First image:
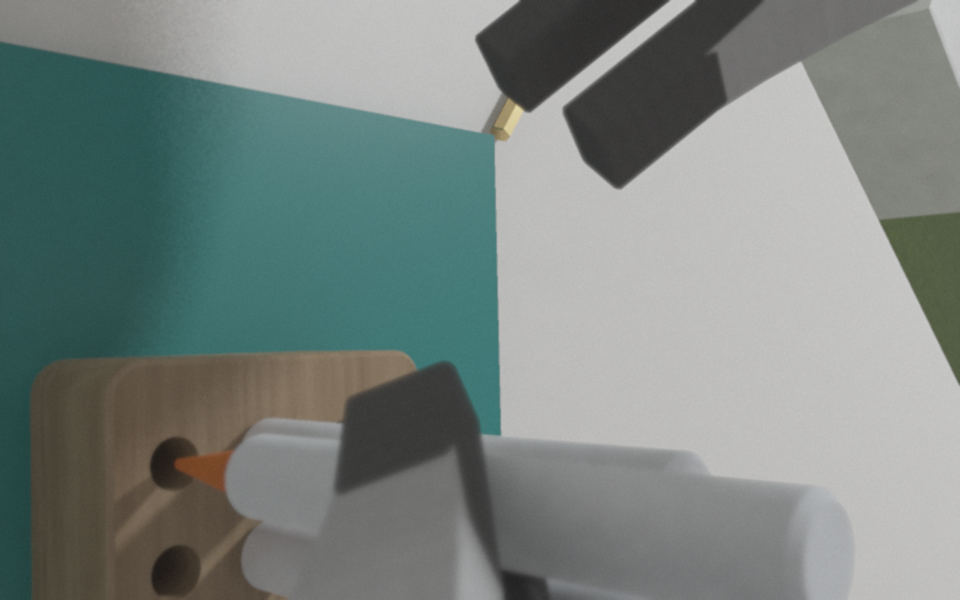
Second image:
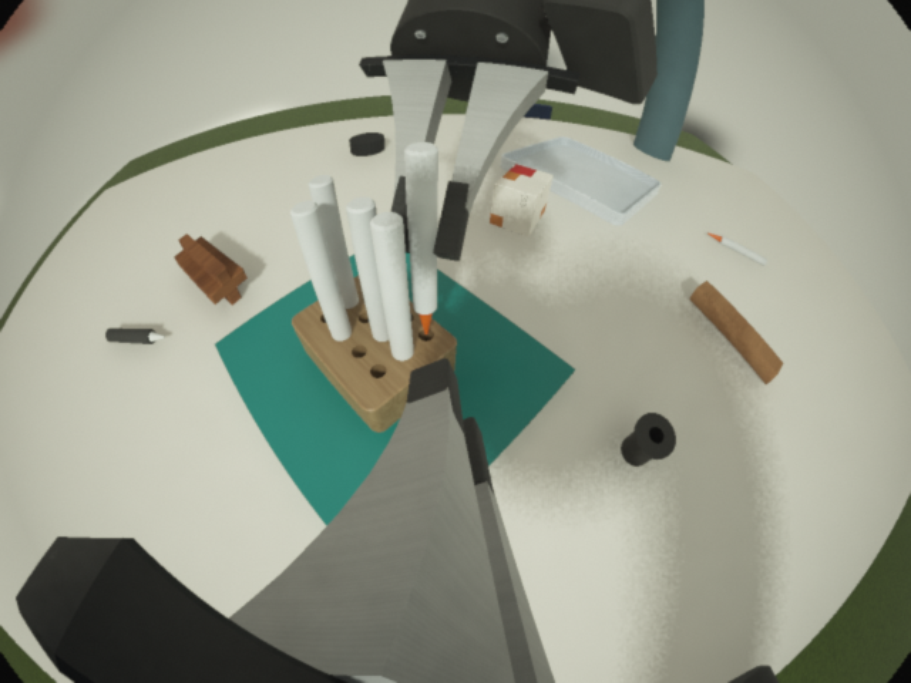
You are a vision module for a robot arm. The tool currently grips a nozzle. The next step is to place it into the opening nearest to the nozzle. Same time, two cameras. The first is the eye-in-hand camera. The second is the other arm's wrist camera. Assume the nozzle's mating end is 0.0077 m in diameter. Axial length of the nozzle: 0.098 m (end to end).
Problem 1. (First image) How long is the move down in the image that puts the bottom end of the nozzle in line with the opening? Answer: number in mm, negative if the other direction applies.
0

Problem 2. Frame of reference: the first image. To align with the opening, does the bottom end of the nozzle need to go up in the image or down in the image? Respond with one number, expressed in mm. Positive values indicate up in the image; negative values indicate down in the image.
0

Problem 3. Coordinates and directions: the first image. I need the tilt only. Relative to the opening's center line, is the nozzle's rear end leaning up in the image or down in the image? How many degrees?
0°

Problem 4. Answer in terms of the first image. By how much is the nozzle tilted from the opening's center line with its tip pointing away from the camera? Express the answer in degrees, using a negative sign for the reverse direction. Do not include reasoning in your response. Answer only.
0

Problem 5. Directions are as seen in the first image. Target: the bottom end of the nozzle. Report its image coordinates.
(179, 464)

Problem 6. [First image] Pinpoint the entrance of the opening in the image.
(175, 463)

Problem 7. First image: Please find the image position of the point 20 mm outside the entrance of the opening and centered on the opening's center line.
(250, 475)

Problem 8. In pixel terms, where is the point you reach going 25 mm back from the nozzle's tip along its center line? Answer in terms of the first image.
(278, 478)

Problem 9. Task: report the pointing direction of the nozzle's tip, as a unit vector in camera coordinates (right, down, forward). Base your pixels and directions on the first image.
[-0.72, 0.04, 0.69]

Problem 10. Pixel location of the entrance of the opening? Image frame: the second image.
(426, 334)

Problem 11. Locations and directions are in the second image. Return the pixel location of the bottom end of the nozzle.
(426, 333)

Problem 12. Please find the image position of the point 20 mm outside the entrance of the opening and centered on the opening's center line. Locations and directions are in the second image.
(425, 309)

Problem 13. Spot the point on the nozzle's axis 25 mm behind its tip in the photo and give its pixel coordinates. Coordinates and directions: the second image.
(425, 300)

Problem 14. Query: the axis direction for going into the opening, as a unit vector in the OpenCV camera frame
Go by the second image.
[-0.04, 0.59, 0.80]

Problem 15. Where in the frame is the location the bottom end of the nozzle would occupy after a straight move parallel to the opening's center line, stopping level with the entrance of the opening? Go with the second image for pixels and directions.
(426, 335)

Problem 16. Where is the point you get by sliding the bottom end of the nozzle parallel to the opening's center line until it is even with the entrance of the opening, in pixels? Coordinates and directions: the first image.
(174, 463)
